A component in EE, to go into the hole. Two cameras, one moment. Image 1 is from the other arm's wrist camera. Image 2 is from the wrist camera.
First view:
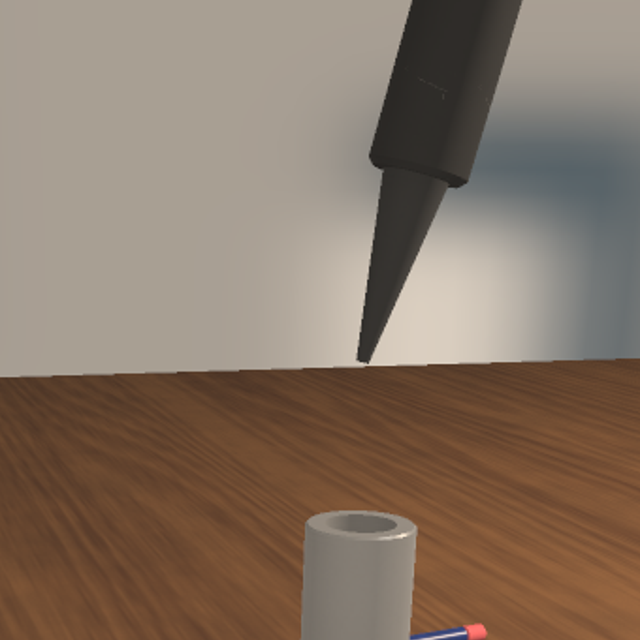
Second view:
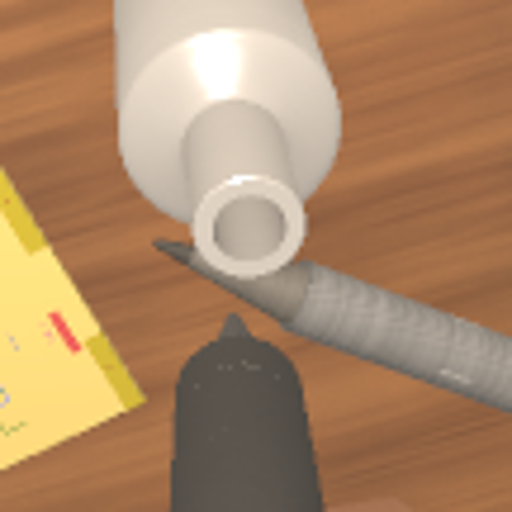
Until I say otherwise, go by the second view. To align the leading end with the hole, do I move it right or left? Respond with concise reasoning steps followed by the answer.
Leading end at (233, 319), hole at (249, 228)
Gap along the axis ≈ 26.0 mm
Pushed straight in, it lands at (220, 233)
Its miss has a component of 29.9 px left
Scale that way ≈ 6.16 px/mm
Offset = 29.9 / 6.16 = 4.9 mm
=> Right

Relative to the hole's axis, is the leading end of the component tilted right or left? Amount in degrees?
1° right

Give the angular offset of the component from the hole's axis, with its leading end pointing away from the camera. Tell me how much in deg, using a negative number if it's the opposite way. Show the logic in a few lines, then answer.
If it were straight, the component would be seen about 32° from end-on
It's seen about 18° from end-on
Its tail end leans 32 - 18 = 14° towards the camera, so its leading end points away from the camera
=> +14

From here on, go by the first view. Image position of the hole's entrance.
(360, 523)

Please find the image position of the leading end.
(362, 362)

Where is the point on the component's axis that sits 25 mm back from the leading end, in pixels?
(407, 206)

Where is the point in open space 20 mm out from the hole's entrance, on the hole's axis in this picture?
(367, 403)

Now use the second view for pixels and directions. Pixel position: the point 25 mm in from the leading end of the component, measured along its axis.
(237, 381)

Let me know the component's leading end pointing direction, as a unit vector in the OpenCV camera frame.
[-0.01, -0.09, 1.00]

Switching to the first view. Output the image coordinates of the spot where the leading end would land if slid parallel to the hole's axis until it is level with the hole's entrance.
(354, 516)

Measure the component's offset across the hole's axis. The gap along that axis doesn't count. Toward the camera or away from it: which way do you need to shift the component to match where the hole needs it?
Toward

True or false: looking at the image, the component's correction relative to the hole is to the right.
True
